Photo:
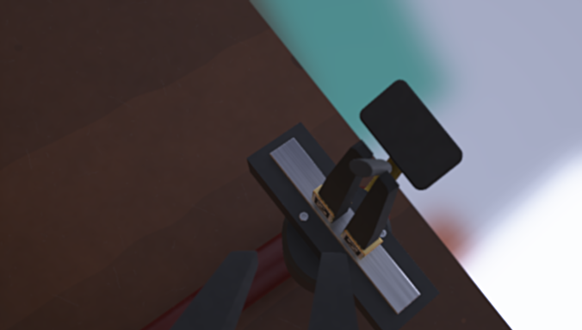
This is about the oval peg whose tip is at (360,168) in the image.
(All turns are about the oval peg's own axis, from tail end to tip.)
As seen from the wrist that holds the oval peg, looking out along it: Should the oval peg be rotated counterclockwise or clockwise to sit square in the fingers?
Counterclockwise

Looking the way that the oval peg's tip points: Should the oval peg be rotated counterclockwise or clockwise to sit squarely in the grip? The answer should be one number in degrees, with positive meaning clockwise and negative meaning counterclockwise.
-27.6

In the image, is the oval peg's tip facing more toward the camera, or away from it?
Toward
